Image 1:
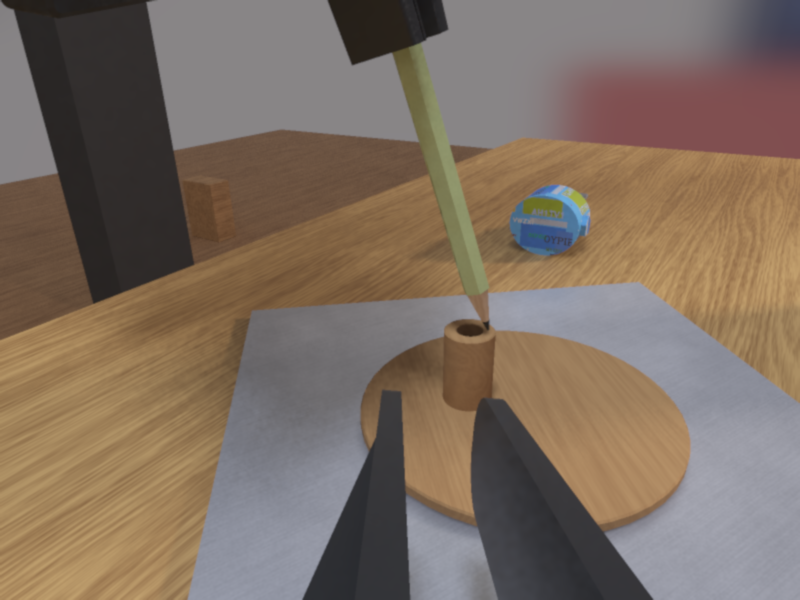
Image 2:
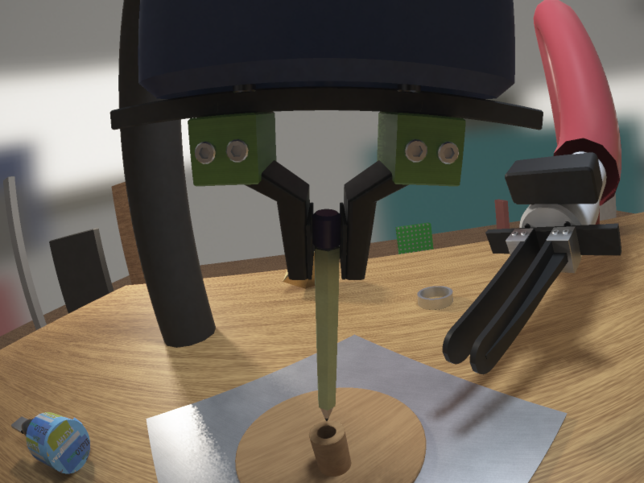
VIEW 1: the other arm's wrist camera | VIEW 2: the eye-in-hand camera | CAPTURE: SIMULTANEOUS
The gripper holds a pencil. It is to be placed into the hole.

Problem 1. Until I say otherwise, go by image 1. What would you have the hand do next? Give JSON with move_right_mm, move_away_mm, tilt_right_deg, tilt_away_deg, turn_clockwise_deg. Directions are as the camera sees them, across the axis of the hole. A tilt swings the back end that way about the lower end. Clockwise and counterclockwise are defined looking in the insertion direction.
{"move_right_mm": -6.1, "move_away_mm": 2.3, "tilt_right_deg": 16, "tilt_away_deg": 4, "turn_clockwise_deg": 0}

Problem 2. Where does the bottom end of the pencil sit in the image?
(488, 329)

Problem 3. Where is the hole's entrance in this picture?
(469, 329)

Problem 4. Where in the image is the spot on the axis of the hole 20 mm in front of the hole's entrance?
(471, 274)

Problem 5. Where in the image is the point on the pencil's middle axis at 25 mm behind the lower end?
(468, 262)

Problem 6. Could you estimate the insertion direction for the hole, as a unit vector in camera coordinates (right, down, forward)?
[0.02, 0.91, 0.42]

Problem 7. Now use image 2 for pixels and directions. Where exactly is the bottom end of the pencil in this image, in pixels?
(326, 420)

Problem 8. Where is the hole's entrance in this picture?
(326, 431)

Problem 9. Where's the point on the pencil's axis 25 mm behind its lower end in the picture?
(326, 390)

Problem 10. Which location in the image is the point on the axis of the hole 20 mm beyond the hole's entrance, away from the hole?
(319, 401)

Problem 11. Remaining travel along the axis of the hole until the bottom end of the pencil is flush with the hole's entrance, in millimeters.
1.7 mm

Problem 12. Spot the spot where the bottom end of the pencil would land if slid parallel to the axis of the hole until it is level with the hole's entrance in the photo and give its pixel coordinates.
(327, 422)

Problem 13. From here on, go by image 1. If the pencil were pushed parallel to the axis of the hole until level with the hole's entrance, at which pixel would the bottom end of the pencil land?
(488, 334)

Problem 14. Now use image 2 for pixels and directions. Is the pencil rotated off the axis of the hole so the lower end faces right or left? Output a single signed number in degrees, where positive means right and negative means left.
-7

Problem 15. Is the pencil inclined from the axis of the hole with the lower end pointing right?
No
